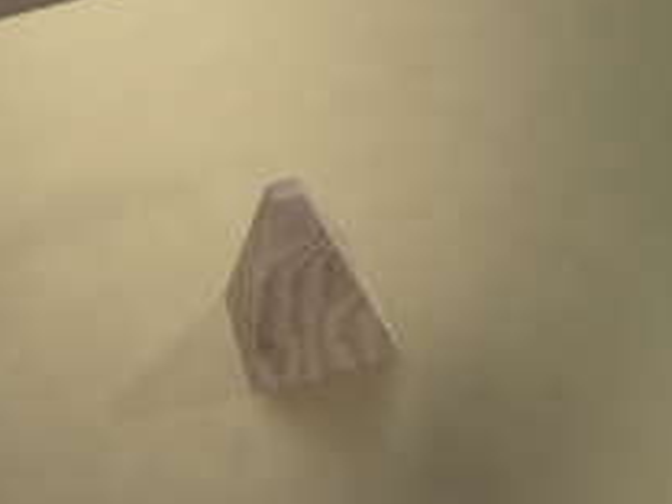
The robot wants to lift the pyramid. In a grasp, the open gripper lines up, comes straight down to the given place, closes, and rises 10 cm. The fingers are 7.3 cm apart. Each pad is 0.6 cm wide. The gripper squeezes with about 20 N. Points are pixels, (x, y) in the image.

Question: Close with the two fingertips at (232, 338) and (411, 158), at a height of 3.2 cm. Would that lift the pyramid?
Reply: No.
